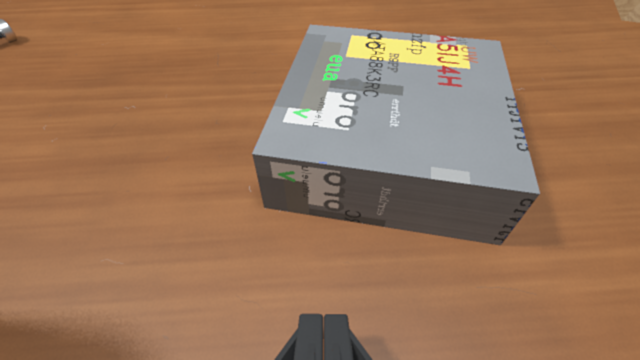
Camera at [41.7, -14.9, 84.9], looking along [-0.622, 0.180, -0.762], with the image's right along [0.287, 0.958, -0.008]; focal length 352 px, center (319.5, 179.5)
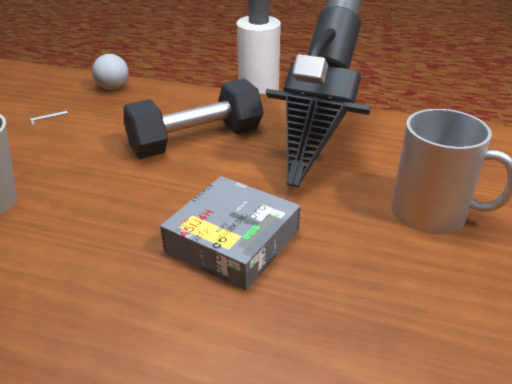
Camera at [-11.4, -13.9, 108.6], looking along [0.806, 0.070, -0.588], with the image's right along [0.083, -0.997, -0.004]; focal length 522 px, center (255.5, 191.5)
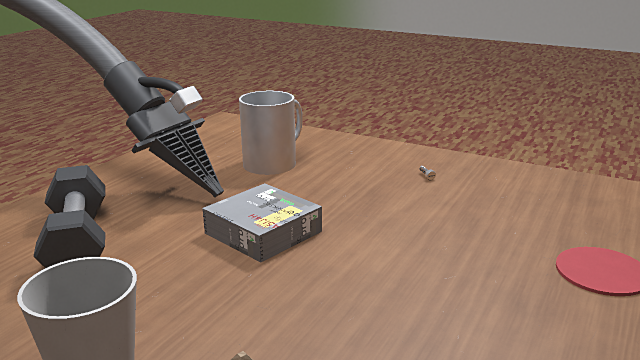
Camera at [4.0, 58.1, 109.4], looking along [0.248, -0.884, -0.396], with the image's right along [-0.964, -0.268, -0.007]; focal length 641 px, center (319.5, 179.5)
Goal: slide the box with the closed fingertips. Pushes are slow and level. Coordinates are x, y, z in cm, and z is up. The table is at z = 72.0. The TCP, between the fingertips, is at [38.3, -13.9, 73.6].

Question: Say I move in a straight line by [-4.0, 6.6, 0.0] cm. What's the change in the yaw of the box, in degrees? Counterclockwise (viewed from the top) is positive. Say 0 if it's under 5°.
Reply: 14
